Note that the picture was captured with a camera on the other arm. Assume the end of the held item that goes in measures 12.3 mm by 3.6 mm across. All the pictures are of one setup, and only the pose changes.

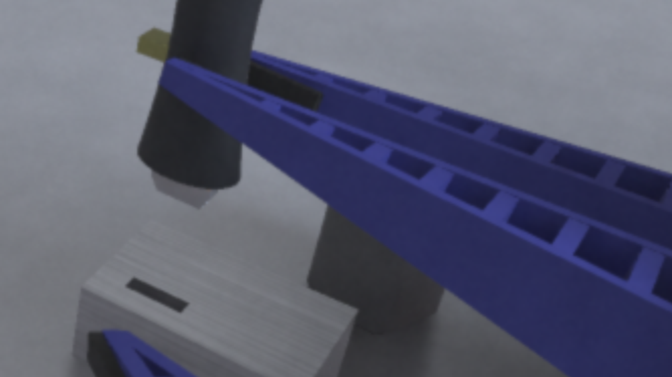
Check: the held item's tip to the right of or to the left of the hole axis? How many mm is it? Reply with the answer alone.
1.2 mm right

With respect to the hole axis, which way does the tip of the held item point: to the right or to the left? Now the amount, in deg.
0.0°

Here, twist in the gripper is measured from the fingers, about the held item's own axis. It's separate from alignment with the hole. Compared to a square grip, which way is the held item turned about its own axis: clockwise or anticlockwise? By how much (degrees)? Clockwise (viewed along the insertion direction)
0.5° clockwise

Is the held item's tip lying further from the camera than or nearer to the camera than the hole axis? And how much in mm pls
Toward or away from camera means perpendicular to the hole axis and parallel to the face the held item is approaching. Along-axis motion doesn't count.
2.0 mm further

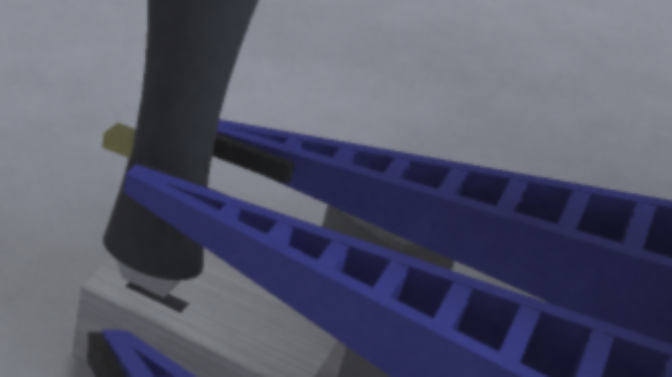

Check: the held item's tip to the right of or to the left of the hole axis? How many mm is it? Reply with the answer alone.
2.4 mm left

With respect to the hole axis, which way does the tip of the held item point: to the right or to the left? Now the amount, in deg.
0.6° left

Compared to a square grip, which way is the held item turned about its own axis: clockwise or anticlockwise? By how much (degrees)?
0.0°

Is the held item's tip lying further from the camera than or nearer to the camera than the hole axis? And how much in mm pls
3.2 mm nearer

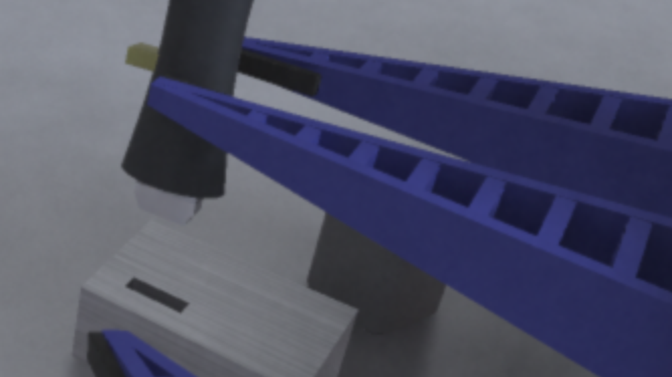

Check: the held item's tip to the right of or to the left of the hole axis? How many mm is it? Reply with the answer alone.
1.4 mm left

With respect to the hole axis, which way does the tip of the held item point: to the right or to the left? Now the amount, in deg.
1.6° left

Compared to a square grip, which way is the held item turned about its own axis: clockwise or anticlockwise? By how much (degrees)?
0.3° anticlockwise

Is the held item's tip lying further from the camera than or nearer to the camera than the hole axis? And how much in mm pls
0.7 mm nearer

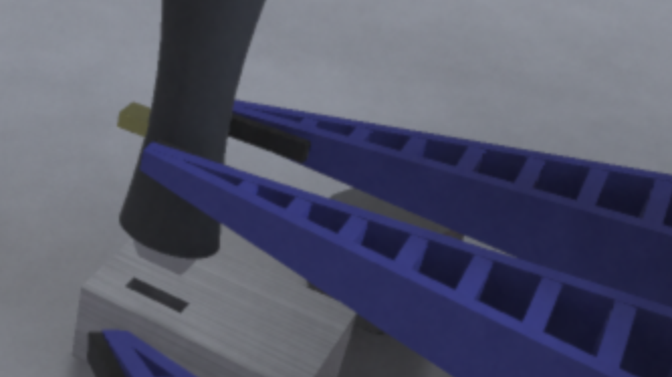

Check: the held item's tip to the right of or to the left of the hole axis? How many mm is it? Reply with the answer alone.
0.0 mm

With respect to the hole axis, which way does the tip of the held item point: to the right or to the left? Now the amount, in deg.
0.0°

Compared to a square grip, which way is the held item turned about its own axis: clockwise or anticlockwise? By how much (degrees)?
0.0°

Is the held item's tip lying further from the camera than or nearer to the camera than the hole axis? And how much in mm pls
0.0 mm

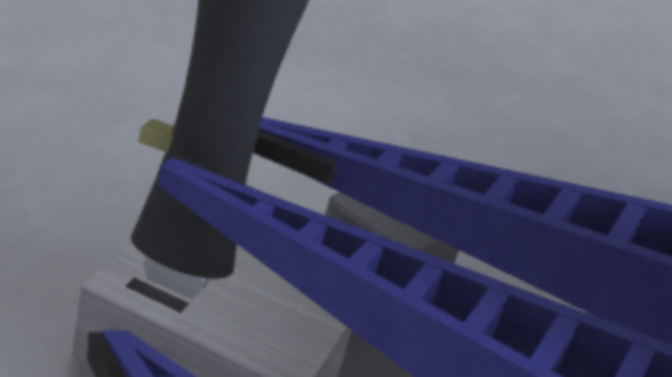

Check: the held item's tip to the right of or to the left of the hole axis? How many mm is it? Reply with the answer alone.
2.6 mm right

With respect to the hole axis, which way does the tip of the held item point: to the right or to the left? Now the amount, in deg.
3.7° left

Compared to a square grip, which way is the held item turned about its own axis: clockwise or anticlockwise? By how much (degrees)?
8.9° anticlockwise

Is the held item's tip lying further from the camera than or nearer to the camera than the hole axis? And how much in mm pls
4.6 mm nearer

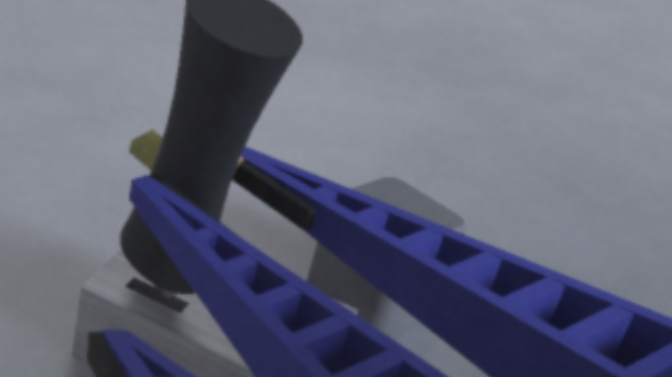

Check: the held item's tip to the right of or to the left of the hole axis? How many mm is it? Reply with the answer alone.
0.6 mm left

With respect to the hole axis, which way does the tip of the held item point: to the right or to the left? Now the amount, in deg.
5.0° left

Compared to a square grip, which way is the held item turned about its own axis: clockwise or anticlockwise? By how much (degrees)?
7.6° anticlockwise

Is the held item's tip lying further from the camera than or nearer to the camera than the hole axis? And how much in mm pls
1.5 mm further

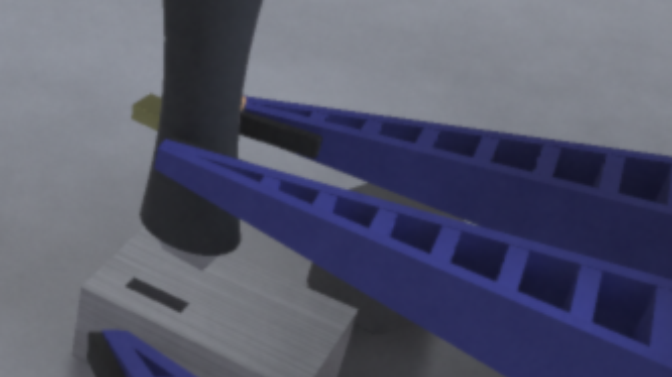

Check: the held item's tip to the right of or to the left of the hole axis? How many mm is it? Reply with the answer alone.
4.2 mm right

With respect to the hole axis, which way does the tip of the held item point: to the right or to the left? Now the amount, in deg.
4.3° right

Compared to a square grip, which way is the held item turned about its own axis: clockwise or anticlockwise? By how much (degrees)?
13.5° clockwise

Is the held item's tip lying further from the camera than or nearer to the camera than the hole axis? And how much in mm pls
1.4 mm nearer

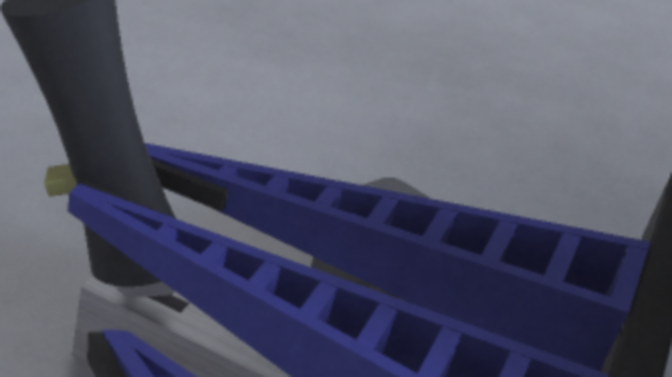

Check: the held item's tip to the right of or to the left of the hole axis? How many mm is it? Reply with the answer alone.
1.2 mm left

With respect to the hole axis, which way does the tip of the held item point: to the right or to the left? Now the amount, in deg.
21.2° right

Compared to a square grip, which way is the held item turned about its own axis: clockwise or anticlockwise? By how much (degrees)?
21.9° anticlockwise

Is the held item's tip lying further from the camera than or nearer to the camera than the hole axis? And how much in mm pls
2.9 mm nearer
